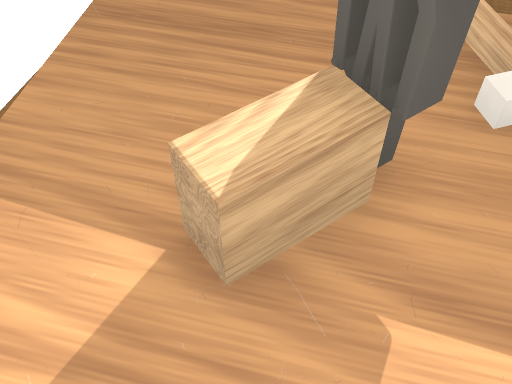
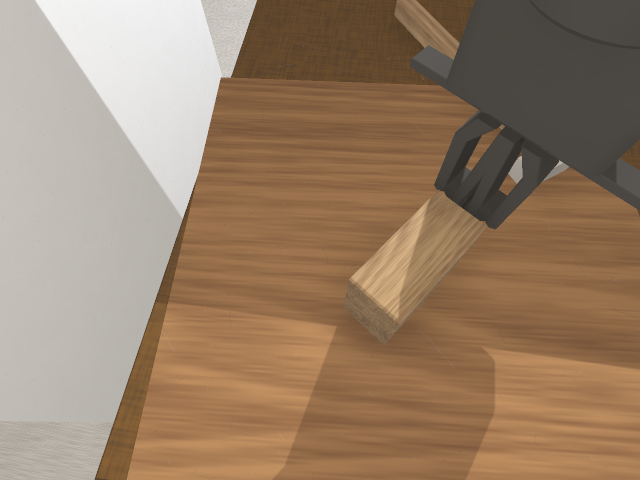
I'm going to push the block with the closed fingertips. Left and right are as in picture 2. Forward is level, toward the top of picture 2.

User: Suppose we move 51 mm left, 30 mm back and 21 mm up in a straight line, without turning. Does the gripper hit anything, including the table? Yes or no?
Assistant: Yes
